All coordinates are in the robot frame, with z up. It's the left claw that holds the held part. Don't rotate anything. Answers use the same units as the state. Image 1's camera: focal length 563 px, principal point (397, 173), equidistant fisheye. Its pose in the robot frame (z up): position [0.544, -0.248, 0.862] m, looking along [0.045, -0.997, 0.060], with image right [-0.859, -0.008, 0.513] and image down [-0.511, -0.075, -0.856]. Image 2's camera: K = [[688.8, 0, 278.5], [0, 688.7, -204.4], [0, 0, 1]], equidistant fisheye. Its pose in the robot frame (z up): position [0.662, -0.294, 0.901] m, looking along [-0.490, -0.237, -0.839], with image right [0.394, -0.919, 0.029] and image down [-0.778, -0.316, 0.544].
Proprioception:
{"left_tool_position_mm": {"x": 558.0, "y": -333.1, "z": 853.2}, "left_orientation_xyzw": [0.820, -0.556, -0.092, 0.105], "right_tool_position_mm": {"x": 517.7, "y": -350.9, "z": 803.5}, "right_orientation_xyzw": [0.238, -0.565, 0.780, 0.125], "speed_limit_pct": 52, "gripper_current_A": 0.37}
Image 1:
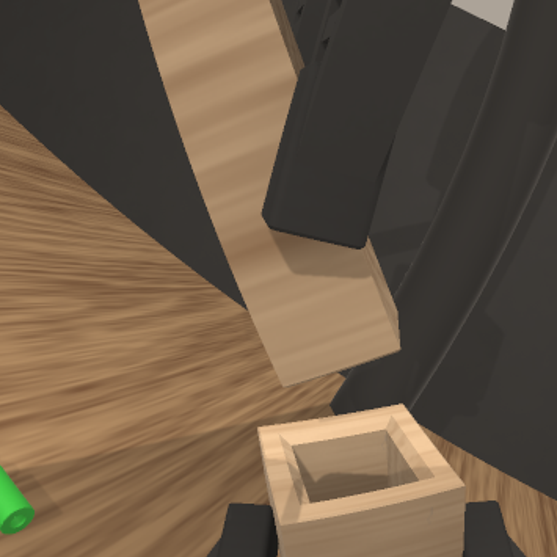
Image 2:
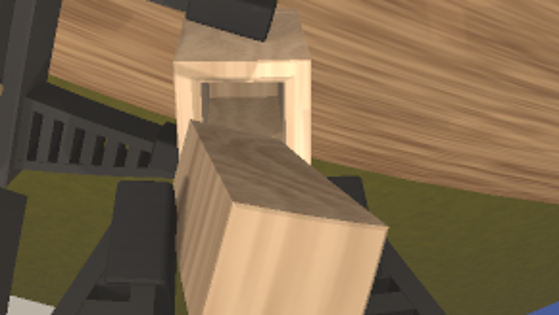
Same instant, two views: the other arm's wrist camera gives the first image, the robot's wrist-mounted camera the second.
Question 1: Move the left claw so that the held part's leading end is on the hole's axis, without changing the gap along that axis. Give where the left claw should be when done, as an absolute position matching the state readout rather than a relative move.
{"x": 559.2, "y": -337.3, "z": 853.4}
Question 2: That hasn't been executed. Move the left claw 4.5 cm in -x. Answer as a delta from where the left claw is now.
{"x": -45.0, "y": 0.0, "z": 0.0}
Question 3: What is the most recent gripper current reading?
0.37 A
